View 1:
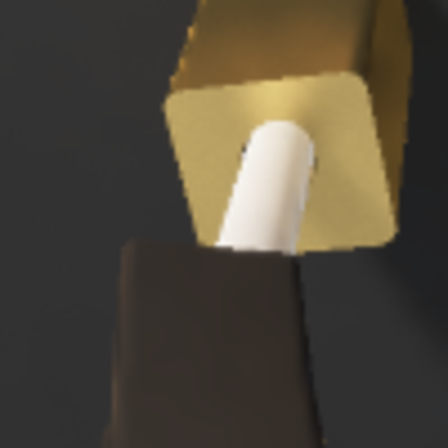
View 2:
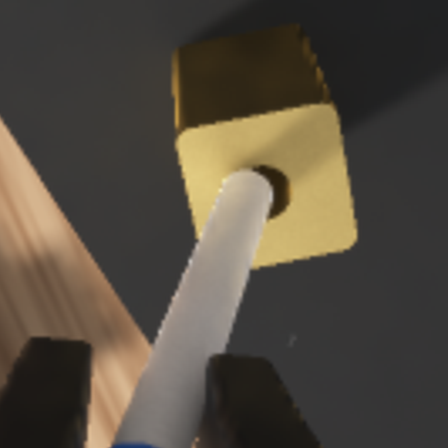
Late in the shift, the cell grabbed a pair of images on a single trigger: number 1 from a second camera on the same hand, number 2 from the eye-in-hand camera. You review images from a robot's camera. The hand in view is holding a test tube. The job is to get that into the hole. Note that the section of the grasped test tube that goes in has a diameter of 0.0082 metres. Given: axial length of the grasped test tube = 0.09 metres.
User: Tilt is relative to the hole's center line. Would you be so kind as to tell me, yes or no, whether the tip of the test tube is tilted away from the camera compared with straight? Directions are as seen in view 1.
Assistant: Yes

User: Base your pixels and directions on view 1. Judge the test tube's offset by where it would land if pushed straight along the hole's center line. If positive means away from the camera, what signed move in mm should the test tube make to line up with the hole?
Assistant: +2.5 mm

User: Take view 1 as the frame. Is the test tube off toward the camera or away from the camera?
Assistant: toward the camera
